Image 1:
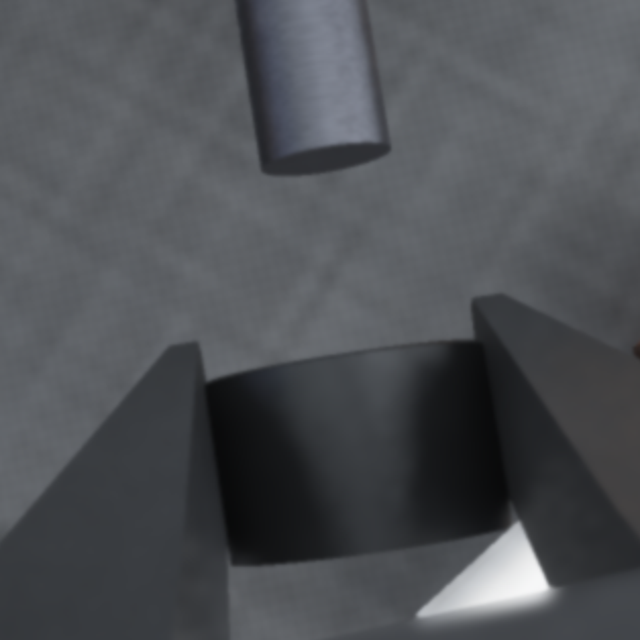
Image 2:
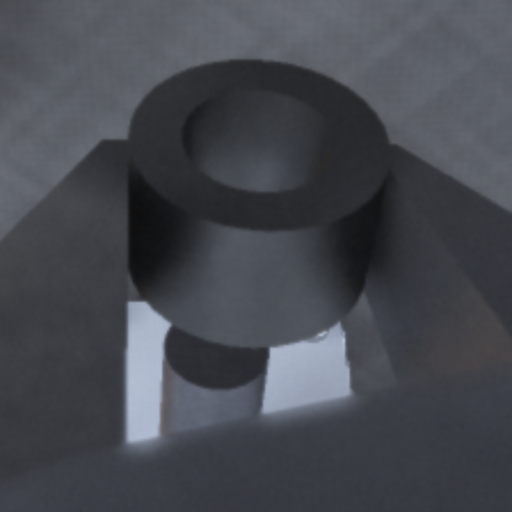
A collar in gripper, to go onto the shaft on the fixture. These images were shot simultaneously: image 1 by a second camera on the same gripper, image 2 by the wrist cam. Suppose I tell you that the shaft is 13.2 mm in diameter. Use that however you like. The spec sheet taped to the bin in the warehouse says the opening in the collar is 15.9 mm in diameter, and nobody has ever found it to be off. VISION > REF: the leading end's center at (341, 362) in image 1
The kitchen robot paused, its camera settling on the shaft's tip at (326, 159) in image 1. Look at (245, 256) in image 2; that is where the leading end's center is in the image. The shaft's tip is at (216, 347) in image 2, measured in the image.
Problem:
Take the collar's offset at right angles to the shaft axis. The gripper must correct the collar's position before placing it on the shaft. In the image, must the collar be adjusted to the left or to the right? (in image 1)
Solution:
To the right

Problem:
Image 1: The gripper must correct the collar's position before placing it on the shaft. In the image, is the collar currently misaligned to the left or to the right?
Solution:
To the left

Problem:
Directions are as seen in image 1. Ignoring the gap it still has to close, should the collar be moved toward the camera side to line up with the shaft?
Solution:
No

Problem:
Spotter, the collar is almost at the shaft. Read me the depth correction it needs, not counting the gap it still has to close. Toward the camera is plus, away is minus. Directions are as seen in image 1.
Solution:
-4 mm
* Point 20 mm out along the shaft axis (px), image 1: (358, 357)
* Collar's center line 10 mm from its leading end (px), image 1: (358, 467)
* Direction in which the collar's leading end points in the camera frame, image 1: [-0.15, -0.98, 0.11]
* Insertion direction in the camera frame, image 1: [-0.15, -0.98, 0.11]
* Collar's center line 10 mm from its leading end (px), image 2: (253, 190)
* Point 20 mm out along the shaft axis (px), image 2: (227, 233)
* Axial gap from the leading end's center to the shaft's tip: 21 mm
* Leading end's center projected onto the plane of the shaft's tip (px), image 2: (232, 372)
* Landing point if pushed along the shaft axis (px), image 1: (308, 154)

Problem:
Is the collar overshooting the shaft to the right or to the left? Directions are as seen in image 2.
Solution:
right

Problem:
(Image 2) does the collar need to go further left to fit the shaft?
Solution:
yes
